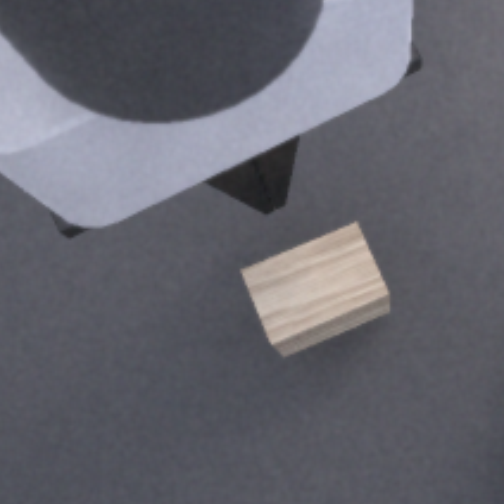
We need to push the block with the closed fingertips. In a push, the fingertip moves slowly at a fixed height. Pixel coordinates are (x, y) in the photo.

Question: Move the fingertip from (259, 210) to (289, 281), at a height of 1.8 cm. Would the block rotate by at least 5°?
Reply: Yes
